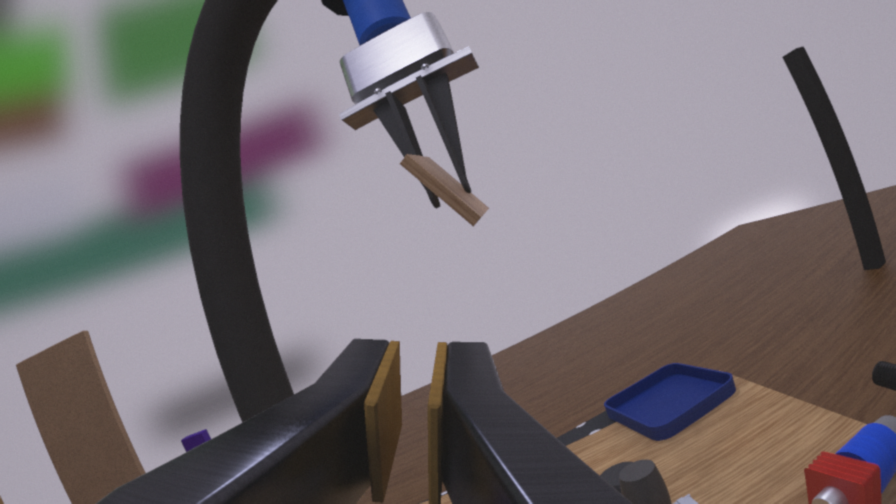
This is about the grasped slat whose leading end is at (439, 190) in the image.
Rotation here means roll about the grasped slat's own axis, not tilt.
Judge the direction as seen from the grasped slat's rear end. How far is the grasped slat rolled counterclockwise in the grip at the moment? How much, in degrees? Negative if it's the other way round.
-25
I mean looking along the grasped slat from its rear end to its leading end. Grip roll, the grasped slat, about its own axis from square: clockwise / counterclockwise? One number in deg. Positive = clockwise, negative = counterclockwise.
+25
